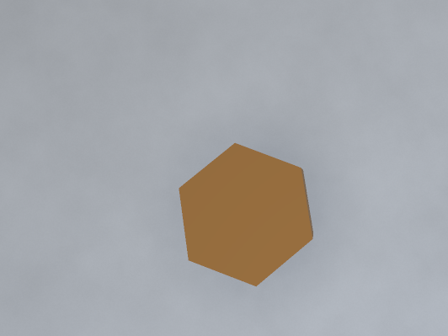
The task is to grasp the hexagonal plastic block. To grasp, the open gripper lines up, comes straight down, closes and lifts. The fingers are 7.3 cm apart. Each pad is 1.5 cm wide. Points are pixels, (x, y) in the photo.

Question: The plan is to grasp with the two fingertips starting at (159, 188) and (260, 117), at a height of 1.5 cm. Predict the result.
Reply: It slips out as the fingers close.
